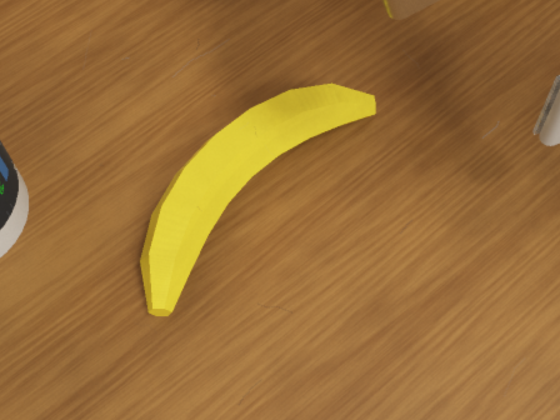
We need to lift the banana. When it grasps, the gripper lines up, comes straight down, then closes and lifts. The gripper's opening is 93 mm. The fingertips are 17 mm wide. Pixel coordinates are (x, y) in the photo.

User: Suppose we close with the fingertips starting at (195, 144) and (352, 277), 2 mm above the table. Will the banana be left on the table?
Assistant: No.
